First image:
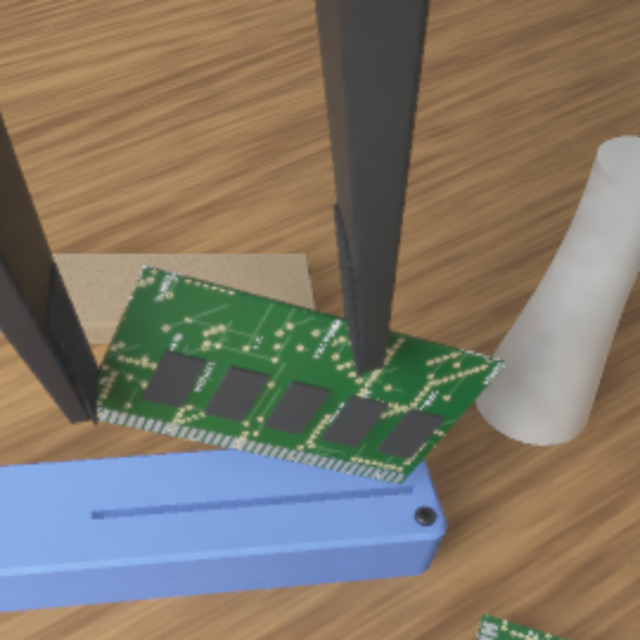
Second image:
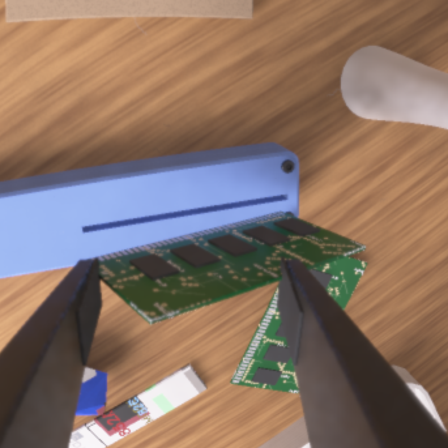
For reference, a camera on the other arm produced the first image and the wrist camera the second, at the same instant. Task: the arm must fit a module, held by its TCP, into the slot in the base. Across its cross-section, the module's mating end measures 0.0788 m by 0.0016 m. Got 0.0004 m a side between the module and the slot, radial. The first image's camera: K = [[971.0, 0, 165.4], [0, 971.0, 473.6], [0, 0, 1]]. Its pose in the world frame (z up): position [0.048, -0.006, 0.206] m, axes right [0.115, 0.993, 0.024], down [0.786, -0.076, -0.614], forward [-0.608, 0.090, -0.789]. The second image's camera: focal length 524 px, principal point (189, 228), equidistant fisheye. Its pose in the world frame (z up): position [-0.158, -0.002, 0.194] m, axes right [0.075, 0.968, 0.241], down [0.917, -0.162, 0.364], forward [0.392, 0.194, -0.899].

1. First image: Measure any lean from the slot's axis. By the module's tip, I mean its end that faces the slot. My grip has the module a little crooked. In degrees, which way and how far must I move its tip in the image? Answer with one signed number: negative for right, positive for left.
-18°
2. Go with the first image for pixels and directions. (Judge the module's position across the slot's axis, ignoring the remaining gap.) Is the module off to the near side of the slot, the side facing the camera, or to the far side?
near
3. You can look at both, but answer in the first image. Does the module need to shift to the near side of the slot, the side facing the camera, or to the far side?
far
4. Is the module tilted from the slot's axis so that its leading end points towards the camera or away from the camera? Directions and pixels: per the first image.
Towards
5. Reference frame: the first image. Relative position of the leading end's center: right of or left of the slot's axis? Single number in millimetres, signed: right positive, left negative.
-4
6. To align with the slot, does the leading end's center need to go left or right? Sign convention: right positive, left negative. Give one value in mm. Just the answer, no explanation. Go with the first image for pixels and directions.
4
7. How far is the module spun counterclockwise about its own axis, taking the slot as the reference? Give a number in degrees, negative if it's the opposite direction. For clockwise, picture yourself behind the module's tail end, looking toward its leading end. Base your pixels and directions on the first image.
-4
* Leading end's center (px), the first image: (248, 450)
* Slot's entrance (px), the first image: (256, 502)
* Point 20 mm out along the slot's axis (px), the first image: (264, 449)
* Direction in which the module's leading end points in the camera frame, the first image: [-0.35, 0.60, 0.72]
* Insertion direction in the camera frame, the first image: [-0.02, 0.61, 0.79]
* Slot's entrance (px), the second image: (189, 212)
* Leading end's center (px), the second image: (192, 234)
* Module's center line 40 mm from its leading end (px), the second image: (272, 278)
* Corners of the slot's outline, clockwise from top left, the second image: (84, 226), (285, 194), (285, 200), (85, 232)
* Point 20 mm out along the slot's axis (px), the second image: (203, 232)
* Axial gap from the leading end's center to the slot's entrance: 20 mm
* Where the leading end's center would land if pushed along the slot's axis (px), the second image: (179, 214)
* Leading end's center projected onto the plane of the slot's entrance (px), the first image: (240, 503)
